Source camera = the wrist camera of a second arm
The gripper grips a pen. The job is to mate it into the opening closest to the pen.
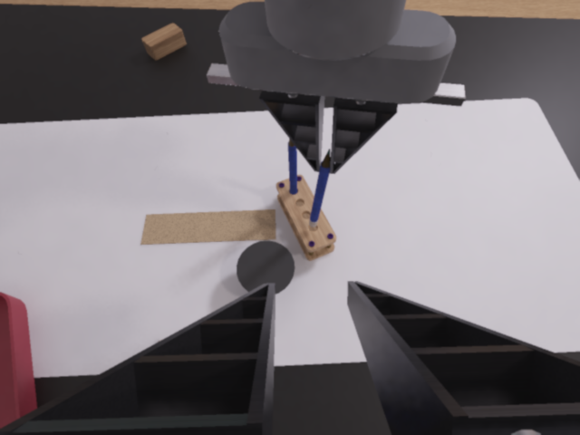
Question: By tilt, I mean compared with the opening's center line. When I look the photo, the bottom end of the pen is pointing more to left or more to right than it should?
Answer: left
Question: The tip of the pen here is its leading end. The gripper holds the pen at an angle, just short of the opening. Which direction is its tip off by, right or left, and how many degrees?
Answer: Left, 4 degrees
